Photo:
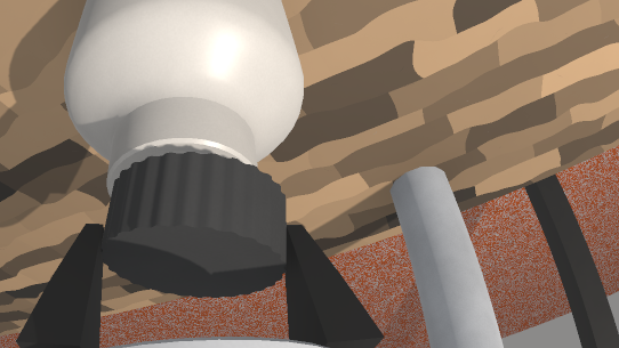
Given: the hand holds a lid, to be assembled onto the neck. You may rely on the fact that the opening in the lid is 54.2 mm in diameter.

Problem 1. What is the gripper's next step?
Tilt the lid's rear end 5 degrees to the right and 5 degrees toward the viewer, pivoting on its leading end. Shift the lid 5.3 mm to the left and 2.6 mm away from the viewer. Then slide it straight on.

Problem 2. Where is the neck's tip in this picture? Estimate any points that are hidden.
(183, 192)

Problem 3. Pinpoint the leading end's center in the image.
(198, 203)

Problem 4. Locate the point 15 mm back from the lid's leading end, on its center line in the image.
(194, 243)

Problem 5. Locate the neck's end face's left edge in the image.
(110, 192)

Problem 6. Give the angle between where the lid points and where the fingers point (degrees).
12

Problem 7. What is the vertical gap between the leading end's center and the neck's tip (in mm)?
6.5

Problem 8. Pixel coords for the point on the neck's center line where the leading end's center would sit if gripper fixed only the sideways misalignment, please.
(182, 207)

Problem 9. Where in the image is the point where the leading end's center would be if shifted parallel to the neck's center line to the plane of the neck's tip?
(198, 187)
